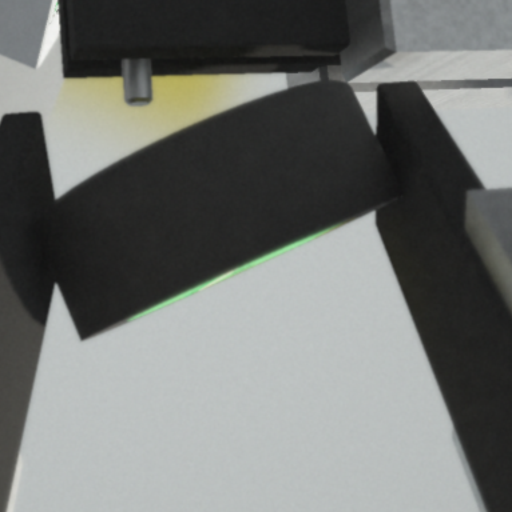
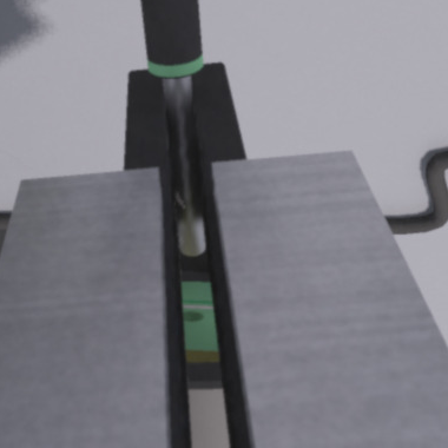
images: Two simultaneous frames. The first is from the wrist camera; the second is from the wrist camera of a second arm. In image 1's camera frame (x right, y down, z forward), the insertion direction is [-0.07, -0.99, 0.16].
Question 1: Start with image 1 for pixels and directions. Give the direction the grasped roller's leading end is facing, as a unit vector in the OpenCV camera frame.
[-0.41, -0.90, 0.16]
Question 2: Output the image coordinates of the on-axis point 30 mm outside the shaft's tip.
(152, 317)
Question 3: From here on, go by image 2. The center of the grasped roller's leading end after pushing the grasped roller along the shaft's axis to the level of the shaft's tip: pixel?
(186, 276)
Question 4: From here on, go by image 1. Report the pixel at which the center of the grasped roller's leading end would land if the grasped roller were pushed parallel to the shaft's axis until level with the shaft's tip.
(187, 101)
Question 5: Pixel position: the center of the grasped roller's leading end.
(191, 157)
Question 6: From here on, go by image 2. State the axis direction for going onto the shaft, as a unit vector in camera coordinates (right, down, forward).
[-0.10, -0.88, -0.46]
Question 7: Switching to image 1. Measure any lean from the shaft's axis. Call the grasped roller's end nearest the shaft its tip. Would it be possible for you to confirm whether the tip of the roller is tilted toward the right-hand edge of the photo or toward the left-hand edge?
It is tilted toward the left-hand edge.
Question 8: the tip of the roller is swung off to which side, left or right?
left
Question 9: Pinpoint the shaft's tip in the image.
(139, 104)
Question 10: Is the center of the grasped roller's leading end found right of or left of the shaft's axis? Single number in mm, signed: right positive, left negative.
6.9
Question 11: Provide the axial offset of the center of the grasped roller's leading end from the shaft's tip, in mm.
8.2
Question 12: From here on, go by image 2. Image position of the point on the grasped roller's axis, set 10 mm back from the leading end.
(190, 373)
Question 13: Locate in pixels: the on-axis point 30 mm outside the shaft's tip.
(205, 382)
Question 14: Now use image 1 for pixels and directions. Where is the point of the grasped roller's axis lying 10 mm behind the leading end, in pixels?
(221, 222)
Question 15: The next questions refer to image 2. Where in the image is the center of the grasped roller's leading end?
(190, 316)
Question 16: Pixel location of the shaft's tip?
(193, 250)
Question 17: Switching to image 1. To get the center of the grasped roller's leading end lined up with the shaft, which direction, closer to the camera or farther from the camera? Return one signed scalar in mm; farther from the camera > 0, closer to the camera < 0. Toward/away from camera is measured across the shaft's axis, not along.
-0.2
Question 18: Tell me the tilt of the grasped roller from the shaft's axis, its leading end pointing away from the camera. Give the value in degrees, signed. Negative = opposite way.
1
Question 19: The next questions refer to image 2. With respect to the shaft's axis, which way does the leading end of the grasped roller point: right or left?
Right
